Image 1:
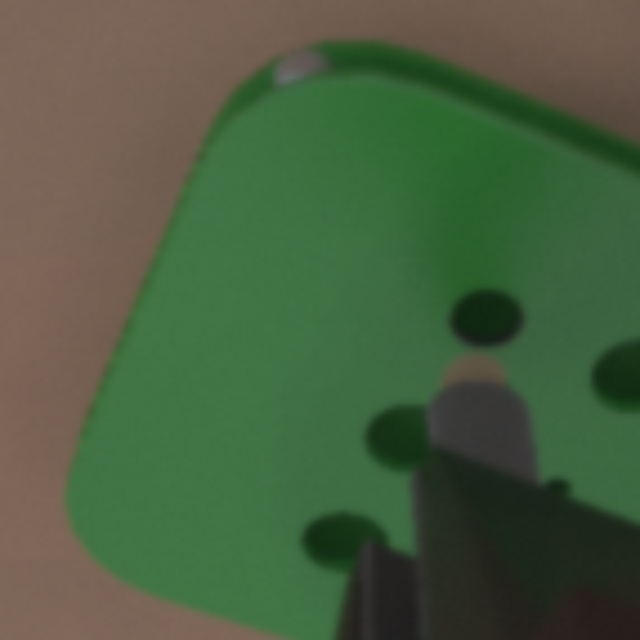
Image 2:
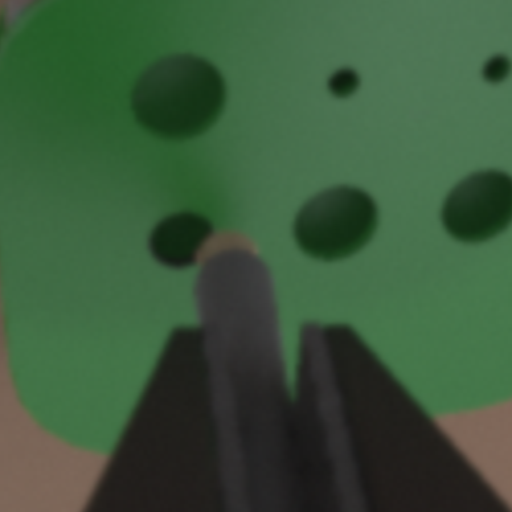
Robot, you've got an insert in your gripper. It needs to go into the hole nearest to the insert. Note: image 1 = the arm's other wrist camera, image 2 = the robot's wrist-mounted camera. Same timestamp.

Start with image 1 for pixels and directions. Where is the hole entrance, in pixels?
[486, 319]
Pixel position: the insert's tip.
[473, 379]
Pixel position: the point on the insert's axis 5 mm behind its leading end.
[479, 413]
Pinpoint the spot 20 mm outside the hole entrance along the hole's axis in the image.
[498, 480]
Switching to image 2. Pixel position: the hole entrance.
[182, 240]
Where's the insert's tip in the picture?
[228, 254]
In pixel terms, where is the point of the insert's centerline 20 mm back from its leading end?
[250, 394]
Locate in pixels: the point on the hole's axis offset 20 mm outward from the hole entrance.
[222, 374]
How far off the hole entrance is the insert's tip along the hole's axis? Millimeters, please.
4 mm
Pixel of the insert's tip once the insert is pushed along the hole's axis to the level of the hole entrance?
[220, 232]
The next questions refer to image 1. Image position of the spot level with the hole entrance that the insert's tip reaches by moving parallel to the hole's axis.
[472, 352]
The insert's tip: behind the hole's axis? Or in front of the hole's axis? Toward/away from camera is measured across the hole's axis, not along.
behind
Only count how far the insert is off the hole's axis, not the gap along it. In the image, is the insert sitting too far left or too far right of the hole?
Left
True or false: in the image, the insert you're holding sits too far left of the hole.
True
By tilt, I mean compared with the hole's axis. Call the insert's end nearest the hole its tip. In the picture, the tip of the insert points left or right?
left
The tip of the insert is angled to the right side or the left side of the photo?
It is angled to the left side.
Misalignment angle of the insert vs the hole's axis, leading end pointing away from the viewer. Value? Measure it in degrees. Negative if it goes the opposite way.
5
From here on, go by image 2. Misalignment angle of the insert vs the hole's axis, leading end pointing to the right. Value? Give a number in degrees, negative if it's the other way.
6
